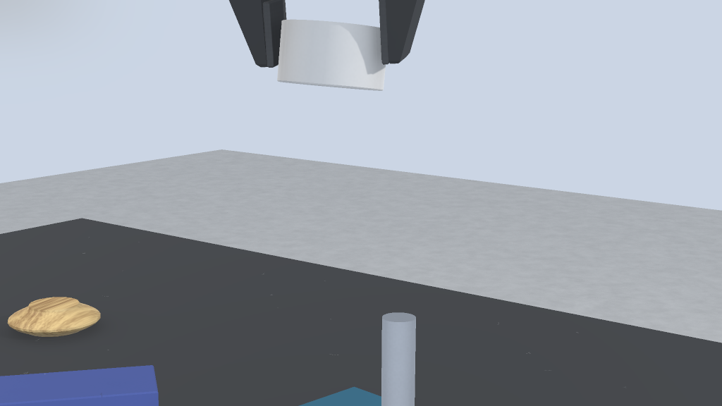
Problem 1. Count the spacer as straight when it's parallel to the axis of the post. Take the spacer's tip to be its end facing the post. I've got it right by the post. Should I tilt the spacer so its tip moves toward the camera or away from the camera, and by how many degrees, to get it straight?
Tip away from the camera, 5.5°
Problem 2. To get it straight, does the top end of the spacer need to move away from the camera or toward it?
Toward
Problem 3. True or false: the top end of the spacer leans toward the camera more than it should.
False
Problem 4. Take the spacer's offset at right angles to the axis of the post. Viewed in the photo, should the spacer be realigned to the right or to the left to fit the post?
Right
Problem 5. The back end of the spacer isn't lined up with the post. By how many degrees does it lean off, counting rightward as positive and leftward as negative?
+4.7°
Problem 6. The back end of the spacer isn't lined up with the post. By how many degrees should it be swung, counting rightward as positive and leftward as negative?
-4.7°
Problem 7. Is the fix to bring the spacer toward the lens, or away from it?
Away from the lens, 29.8 mm.
